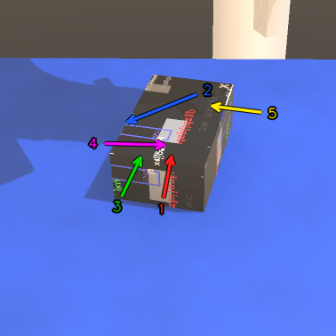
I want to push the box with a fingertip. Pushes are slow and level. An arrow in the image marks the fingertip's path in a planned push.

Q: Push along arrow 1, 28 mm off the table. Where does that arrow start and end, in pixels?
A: From (163, 197) to (171, 156)

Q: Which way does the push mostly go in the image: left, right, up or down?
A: up

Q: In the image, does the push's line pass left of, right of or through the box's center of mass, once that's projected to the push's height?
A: Through it

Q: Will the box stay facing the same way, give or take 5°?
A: Yes
